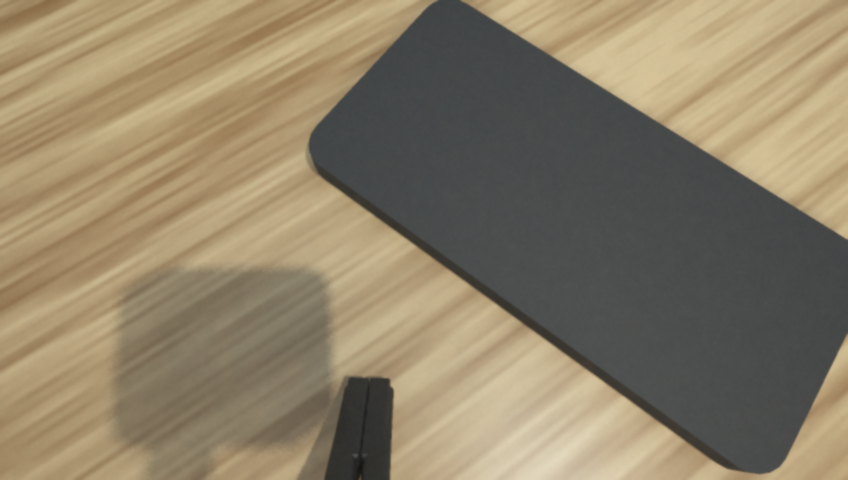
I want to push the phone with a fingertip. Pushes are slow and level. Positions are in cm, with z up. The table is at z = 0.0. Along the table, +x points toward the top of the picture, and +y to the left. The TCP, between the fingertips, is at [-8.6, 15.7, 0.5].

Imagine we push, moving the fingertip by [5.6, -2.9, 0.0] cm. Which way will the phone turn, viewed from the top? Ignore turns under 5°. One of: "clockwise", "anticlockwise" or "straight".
clockwise
